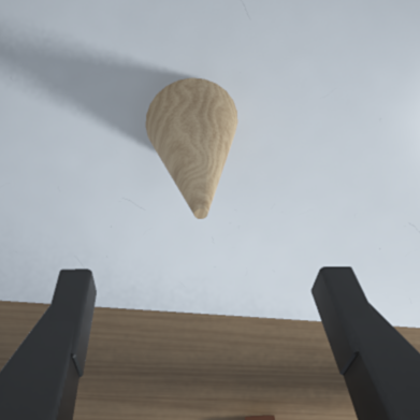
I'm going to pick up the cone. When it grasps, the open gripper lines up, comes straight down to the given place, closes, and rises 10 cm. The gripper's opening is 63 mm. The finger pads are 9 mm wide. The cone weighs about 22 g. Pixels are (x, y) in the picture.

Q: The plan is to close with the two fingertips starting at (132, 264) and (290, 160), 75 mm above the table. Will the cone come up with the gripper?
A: No.
